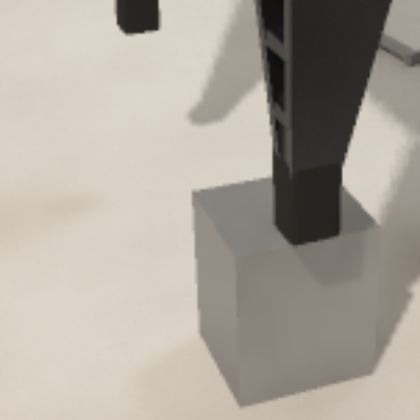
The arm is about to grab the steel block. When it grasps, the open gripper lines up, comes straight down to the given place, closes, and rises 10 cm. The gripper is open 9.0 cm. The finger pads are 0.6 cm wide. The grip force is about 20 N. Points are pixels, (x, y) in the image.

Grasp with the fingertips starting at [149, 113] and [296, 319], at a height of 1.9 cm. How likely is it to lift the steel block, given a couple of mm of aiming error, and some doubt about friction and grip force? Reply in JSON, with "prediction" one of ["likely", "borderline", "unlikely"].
{"prediction": "borderline"}
